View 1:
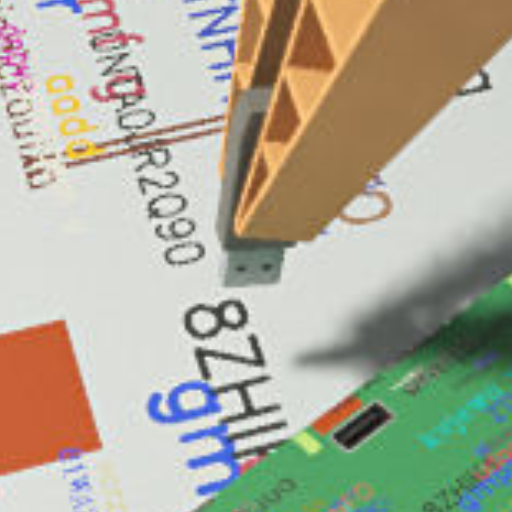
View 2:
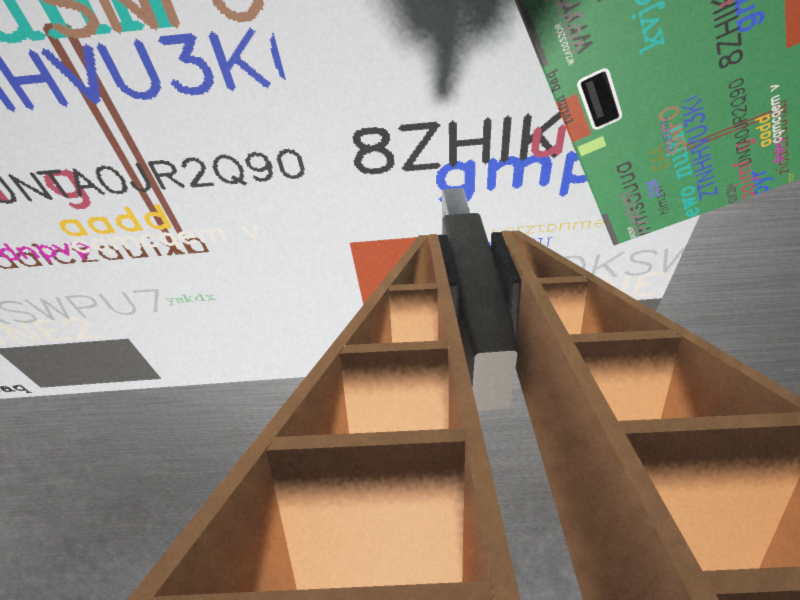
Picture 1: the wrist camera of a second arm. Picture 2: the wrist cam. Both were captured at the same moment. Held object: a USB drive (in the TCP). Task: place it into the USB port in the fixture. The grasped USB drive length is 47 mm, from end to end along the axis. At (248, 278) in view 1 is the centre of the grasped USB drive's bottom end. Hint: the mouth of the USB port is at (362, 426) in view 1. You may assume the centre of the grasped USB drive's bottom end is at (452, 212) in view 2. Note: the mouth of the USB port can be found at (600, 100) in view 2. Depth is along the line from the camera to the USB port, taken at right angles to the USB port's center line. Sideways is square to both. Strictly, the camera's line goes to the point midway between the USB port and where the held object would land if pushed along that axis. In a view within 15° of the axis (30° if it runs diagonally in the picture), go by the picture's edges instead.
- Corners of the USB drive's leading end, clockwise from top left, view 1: (217, 272), (274, 268), (279, 285), (221, 289)
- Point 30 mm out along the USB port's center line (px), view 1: (360, 329)
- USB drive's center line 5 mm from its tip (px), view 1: (251, 261)
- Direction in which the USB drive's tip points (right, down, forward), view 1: [-0.19, 0.56, 0.81]
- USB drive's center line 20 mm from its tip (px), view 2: (466, 270)
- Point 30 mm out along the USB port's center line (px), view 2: (642, 198)
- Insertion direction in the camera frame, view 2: [-0.03, -0.79, 0.61]
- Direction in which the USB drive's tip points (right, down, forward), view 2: [-0.06, -0.65, 0.75]
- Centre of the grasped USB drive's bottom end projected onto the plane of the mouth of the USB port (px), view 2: (446, 166)
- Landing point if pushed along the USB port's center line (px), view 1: (253, 327)
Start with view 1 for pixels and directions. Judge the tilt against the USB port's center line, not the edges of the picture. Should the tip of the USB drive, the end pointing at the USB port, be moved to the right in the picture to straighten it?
Yes
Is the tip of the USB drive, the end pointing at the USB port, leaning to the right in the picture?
No
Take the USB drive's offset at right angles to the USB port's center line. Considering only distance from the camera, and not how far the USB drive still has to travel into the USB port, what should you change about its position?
Move it closer to the camera
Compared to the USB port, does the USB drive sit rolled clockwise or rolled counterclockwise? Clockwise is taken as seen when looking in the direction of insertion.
Clockwise
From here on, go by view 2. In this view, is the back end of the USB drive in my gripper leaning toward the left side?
No
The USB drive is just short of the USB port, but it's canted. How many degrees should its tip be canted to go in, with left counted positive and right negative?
-6°
